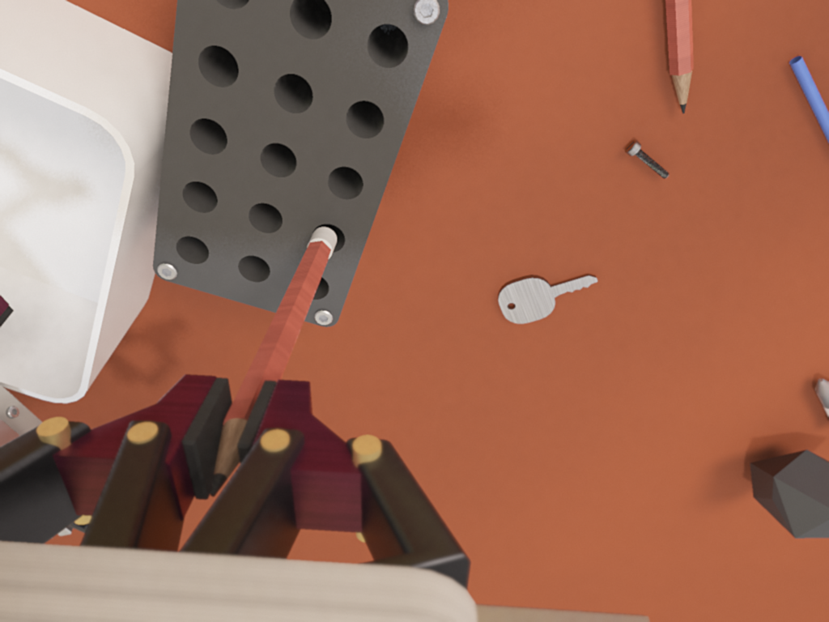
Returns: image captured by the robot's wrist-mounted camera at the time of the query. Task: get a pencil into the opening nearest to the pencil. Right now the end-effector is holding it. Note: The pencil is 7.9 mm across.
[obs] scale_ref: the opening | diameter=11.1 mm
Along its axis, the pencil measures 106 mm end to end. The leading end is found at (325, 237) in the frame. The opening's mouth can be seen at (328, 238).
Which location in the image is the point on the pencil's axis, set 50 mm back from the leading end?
(289, 319)

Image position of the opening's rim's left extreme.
(312, 233)

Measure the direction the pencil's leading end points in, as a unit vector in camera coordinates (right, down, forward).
[0.05, -0.52, 0.85]

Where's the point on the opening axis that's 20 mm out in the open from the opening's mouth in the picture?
(318, 272)

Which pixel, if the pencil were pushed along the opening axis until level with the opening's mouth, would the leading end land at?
(327, 230)

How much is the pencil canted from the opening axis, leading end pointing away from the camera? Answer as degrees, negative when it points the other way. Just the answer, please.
6

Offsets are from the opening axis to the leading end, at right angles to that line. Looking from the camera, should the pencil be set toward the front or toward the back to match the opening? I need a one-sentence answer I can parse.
It should be set toward the back.

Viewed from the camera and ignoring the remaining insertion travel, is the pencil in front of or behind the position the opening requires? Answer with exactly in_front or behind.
in_front

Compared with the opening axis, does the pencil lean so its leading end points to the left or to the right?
Right

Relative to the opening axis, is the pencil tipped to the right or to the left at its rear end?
Left
